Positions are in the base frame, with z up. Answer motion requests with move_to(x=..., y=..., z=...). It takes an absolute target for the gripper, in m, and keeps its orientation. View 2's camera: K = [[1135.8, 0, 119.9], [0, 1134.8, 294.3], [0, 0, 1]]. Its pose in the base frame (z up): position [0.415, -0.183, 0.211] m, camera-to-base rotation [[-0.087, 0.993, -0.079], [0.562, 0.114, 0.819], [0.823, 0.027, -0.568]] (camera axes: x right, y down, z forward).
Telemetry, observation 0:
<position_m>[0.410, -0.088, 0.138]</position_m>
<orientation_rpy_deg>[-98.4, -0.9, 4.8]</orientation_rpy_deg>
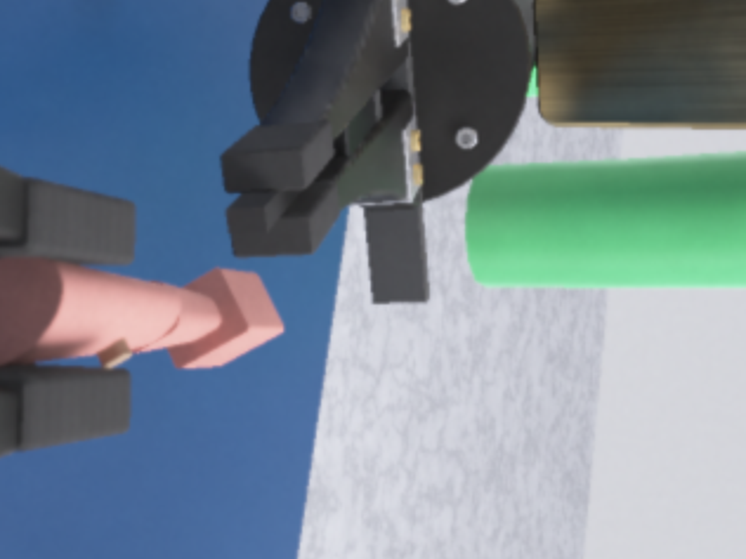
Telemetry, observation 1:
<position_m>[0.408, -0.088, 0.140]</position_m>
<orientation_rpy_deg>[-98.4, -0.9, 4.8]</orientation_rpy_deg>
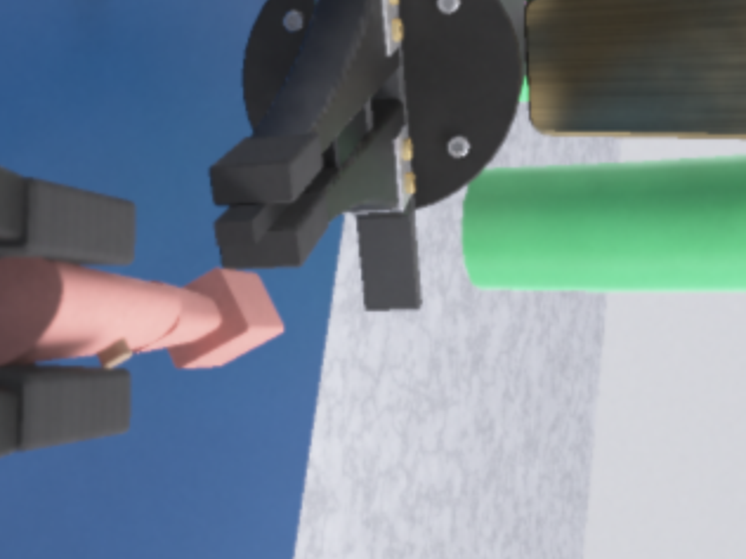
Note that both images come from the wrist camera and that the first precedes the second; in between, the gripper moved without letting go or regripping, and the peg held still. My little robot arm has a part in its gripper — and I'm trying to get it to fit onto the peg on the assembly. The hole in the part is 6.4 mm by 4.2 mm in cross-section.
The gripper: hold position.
move_to(x=0.408, y=-0.088, z=0.140)
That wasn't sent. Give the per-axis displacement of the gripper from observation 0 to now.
[-0.002, 0.000, 0.002]
